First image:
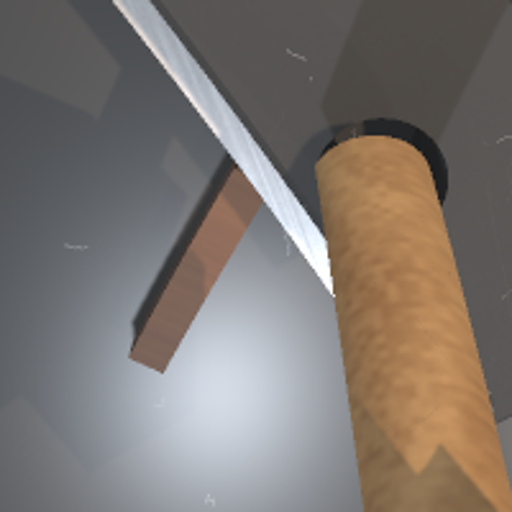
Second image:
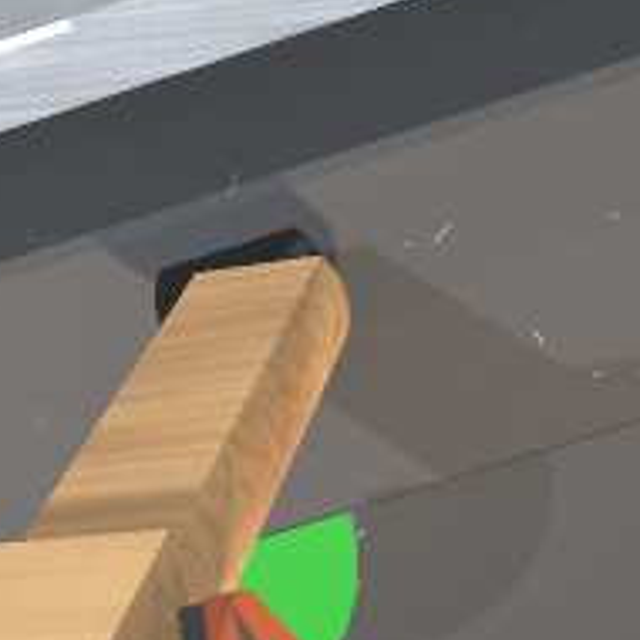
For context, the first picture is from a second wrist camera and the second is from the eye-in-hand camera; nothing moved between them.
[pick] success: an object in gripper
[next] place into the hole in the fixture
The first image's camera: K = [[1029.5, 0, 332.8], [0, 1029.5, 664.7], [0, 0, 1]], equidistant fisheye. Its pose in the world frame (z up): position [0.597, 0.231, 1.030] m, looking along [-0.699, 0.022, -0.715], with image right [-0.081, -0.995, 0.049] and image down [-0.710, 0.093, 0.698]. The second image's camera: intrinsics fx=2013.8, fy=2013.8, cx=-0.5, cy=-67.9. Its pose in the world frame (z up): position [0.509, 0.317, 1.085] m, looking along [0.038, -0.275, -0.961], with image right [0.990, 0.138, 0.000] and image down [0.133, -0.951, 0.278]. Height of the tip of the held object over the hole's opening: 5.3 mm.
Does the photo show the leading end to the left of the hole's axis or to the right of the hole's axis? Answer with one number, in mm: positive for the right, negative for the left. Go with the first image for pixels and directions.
-2

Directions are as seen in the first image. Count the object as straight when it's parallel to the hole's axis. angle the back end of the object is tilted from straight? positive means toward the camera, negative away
-20°

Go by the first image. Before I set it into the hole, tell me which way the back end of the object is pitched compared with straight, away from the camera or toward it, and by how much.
Away from the camera by 20°

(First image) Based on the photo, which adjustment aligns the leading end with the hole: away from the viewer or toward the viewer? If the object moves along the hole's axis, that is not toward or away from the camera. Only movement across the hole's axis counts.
away

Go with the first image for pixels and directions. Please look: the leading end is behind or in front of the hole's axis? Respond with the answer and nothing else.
in front

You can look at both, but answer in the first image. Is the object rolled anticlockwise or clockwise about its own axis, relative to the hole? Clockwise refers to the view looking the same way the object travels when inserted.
clockwise

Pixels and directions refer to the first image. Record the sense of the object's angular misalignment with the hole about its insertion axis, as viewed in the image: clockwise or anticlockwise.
clockwise
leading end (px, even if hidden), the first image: (369, 180)
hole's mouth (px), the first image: (381, 181)
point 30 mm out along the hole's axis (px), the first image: (403, 254)
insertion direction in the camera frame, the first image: [-0.05, -0.70, 0.71]
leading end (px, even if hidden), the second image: (271, 303)
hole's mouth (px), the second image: (243, 296)
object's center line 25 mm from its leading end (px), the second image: (214, 407)
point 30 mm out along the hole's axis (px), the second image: (280, 436)
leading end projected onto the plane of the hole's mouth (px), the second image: (265, 281)
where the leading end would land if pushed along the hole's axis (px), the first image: (366, 169)

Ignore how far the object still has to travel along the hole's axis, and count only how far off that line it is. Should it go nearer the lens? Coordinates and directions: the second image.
No

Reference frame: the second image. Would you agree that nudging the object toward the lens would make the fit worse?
Yes
